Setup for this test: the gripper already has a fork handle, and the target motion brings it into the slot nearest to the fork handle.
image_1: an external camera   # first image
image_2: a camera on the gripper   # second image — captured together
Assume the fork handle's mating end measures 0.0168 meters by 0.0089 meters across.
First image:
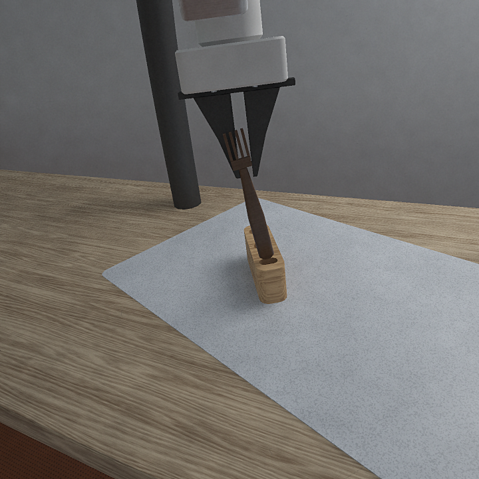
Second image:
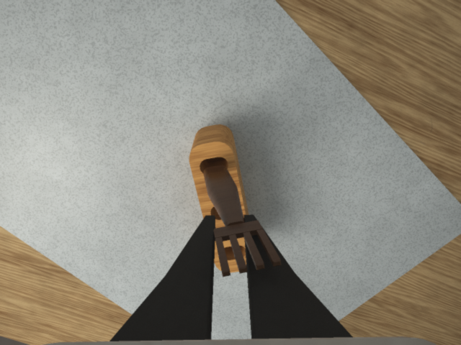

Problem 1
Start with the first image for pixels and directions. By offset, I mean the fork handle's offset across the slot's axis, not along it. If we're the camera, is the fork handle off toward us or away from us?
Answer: away from us
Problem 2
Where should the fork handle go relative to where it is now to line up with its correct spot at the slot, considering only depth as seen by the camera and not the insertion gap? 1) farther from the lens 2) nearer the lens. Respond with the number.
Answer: 2
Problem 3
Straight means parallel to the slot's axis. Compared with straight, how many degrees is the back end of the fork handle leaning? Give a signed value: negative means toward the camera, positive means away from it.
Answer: -11°
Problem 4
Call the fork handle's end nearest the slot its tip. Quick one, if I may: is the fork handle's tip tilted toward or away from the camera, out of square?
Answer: Away
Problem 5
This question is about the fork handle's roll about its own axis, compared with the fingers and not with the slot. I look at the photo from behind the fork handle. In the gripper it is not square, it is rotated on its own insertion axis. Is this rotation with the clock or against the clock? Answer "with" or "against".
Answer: against
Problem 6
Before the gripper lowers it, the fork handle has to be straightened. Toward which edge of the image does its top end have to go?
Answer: Right
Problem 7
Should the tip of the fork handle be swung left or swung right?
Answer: It should be swung left.
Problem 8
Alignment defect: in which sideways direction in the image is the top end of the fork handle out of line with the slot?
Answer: Left
